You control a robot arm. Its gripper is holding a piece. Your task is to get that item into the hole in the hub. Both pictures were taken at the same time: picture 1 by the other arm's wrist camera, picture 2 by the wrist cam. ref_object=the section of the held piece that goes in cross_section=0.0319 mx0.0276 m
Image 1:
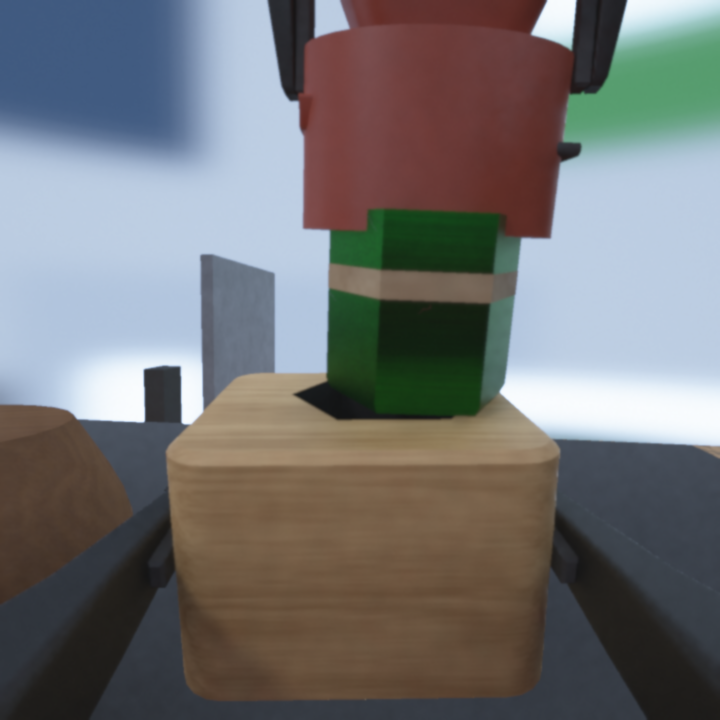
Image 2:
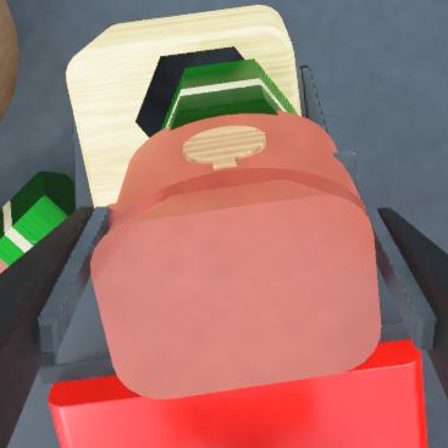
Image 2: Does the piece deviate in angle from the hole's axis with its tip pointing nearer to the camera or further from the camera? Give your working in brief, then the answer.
Tip at [228, 117]
50 mm back along its center line: [235, 227]
If it were straight, that would be at [221, 218]
The difference has a component of 7.8 px further from the camera
At about 5.75 px/mm, that's 7.8 / 5.75 = 1.4 mm
Its tail end leans asin(1.4 / 50) = 2° that way, so its tip points nearer to the camera
Answer: nearer
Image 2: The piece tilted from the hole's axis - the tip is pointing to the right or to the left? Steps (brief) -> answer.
Tip at [228, 117]
50 mm back along its center line: [235, 227]
If it were straight, that would be at [221, 218]
The difference has a component of 15.4 px to the right
At about 6.35 px/mm, that's 15.4 / 6.35 = 2.4 mm
Its tail end leans asin(2.4 / 50) = 3° that way, so its tip points to the left
Answer: left
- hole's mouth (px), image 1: [387, 393]
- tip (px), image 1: [415, 389]
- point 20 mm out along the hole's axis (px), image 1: [388, 282]
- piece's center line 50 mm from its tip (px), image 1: [436, 80]
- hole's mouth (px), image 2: [207, 112]
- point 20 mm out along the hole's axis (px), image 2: [201, 142]
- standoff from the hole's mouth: 1.2 mm
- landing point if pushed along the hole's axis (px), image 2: [228, 115]
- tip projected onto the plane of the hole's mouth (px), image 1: [415, 395]
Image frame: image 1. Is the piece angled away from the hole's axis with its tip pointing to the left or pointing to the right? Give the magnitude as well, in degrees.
left, 2 degrees
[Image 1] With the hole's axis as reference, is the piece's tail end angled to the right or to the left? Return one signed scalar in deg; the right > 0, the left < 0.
+2
